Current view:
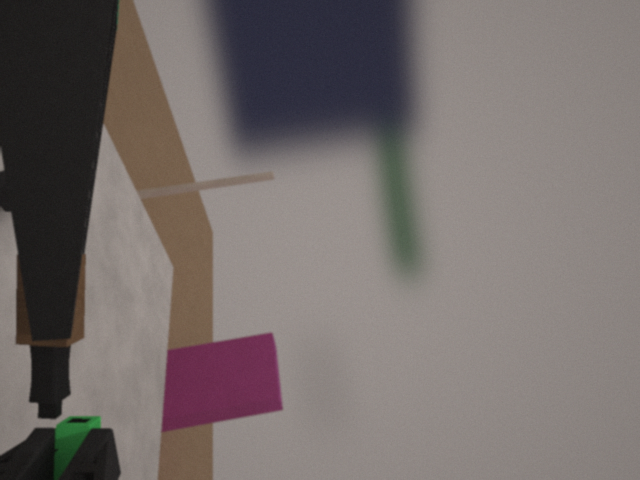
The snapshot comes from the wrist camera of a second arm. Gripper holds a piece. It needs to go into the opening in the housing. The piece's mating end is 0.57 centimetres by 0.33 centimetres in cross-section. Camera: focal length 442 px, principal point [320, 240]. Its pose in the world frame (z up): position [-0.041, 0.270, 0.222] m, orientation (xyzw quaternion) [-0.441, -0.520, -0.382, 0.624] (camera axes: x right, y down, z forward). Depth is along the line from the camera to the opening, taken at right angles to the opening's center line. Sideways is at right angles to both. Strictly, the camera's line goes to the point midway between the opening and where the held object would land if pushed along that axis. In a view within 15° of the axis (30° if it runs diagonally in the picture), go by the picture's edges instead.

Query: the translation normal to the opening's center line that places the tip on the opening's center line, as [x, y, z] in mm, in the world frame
[1.5, 0.2, 8.9]
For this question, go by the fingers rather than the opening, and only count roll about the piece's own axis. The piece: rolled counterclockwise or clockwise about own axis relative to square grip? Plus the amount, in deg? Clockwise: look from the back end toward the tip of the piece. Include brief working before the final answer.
Across its tip, its midline runs from [41, 416] to [58, 417]
Square in the fingers, that would run from [39, 418] to [60, 415]
So it's rolled about 26° clockwise
So: clockwise, 26 degrees
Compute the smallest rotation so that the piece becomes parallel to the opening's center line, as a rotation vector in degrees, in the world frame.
[0, -2, -6]
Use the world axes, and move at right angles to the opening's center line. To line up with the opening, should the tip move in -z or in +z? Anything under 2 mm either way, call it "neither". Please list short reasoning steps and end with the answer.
Move right ≈ 8.1 mm, along [0.02, 0.46, 0.89]
Move away from the camera ≈ -4.1 mm, along [-0.33, 0.84, -0.43]
z: 8.1 × 0.89 + -4.1 × -0.43 = 9.0 mm
So: +z
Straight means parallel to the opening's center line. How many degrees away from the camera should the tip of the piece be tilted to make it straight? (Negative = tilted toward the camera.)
-6°
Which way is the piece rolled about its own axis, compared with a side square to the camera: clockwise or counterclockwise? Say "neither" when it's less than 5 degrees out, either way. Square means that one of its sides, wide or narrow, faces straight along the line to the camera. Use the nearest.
clockwise
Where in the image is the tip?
[50, 416]
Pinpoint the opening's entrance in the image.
[79, 420]
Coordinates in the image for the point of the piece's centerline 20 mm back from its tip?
[50, 354]
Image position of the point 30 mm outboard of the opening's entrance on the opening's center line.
[82, 325]
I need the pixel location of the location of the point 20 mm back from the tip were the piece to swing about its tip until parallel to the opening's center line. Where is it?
[52, 352]
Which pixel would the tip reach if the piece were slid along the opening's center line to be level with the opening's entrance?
[49, 420]
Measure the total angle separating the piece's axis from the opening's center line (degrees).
6 degrees
